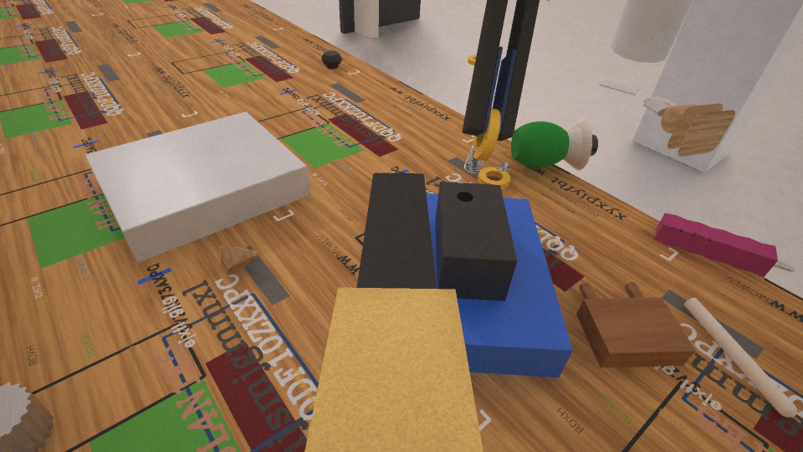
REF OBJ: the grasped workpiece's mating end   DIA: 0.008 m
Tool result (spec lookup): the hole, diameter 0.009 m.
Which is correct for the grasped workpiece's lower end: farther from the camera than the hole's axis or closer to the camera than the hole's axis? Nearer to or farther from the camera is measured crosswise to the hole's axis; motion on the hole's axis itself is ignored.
Closer
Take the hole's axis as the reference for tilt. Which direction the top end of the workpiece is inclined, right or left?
It is inclined to the right.
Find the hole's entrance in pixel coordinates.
[465, 196]
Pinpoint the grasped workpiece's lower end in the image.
[471, 168]
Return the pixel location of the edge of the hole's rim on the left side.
[456, 195]
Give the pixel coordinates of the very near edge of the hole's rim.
[464, 201]
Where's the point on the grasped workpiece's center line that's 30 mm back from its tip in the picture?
[492, 119]
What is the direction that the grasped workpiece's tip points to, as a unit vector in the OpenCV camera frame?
[-0.22, 0.67, 0.71]
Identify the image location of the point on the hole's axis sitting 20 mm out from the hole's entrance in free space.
[470, 165]
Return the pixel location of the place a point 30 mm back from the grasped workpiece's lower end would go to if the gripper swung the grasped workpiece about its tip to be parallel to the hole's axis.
[480, 114]
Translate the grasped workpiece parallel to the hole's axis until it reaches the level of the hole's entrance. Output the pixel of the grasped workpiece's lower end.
[465, 201]
